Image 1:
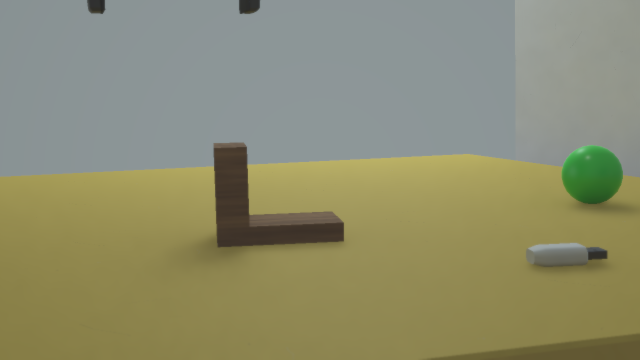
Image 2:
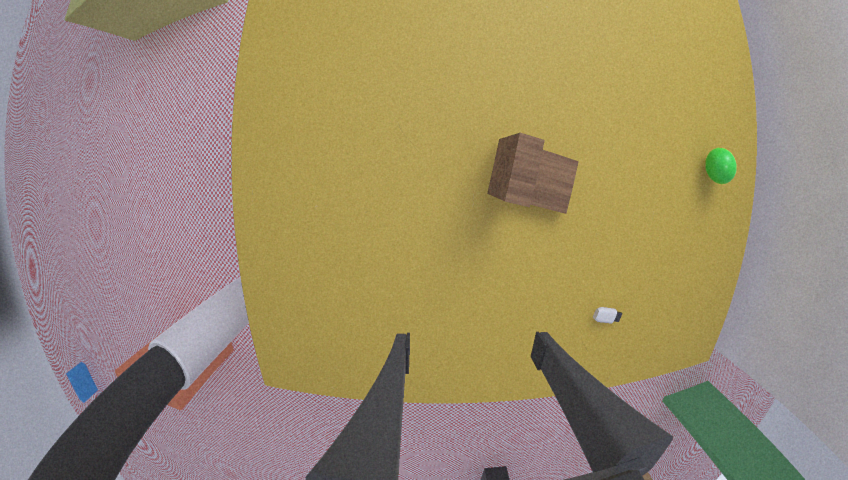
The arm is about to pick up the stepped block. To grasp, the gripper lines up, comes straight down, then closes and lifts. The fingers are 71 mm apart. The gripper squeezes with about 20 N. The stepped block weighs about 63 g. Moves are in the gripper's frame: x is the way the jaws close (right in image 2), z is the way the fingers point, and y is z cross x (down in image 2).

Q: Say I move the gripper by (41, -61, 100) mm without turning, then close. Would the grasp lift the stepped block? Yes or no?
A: No

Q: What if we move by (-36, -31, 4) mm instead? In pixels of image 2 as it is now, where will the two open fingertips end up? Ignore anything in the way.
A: (342, 289) and (476, 293)

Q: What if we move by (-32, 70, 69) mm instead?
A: (374, 366) and (457, 368)

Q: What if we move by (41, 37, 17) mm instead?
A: (471, 376) and (566, 369)

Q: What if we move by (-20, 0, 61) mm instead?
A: (385, 298) and (481, 300)

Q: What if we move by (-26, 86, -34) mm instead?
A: (365, 476) and (478, 478)

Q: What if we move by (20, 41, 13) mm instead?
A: (440, 385) and (541, 380)

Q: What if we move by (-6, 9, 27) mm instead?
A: (402, 333) and (509, 334)

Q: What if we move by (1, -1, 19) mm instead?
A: (412, 326) and (525, 326)
